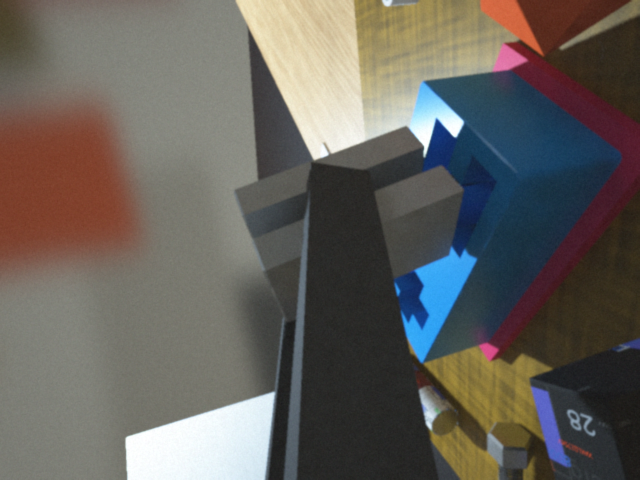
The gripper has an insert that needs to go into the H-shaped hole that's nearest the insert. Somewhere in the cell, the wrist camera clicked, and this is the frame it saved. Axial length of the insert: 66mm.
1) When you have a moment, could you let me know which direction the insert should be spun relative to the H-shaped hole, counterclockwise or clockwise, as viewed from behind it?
Counterclockwise
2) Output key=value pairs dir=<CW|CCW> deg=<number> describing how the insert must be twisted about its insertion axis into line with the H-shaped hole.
dir=CCW deg=1.7
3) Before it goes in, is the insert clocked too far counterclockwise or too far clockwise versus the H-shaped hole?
clockwise
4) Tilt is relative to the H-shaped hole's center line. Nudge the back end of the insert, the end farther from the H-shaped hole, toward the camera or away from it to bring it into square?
Toward the camera
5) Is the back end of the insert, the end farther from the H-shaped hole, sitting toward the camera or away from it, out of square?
Away from it
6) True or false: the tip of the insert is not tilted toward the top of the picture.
False
